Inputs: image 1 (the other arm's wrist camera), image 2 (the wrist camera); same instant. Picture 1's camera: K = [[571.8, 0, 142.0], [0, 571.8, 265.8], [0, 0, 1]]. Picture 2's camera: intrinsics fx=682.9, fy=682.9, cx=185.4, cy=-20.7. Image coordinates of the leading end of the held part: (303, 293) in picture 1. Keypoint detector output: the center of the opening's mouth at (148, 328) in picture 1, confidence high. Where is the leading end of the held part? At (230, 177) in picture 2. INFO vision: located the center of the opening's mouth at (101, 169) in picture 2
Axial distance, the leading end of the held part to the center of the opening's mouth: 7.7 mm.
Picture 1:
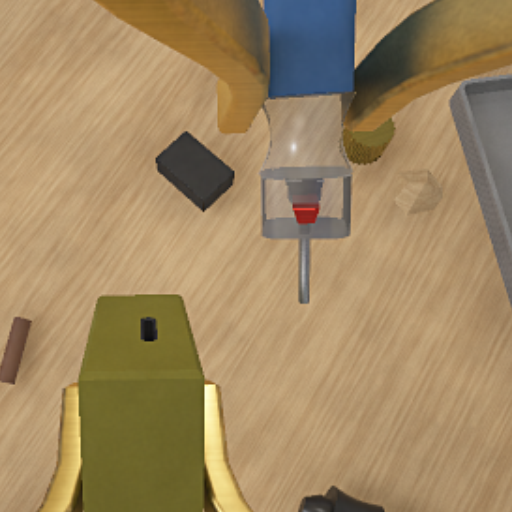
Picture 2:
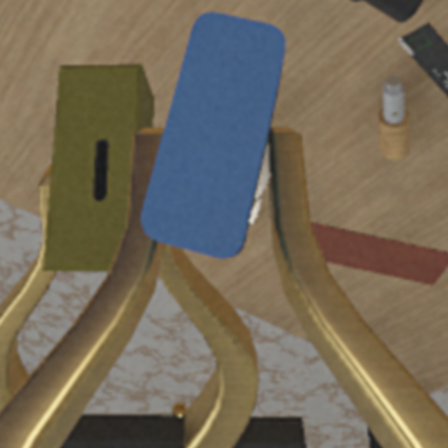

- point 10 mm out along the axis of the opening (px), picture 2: (94, 163)
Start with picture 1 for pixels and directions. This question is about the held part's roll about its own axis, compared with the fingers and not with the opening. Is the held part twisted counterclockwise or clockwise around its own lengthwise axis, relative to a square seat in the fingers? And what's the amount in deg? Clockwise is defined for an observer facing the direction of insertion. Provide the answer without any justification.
clockwise, 15°
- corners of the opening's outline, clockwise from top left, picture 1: (142, 318), (153, 318), (155, 339), (143, 340)
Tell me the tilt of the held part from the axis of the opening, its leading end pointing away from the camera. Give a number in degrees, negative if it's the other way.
2
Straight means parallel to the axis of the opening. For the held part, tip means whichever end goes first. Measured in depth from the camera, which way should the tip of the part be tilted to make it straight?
Toward the camera
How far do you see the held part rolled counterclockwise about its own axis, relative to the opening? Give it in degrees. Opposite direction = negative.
-15
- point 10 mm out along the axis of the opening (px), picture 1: (148, 281)
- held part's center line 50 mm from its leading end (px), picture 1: (306, 23)
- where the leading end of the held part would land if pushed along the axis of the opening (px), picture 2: (229, 181)
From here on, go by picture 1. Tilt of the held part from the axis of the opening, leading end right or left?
right
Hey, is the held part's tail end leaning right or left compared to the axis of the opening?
left
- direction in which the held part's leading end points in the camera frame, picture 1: [0.06, 0.97, 0.25]
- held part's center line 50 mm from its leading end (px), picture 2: (221, 144)
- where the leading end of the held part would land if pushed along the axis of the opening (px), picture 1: (301, 330)
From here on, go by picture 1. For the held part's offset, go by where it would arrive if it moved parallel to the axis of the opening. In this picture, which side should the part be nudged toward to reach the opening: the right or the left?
It should be nudged toward the left.
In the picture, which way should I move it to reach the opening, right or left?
left
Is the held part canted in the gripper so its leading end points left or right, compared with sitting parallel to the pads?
right
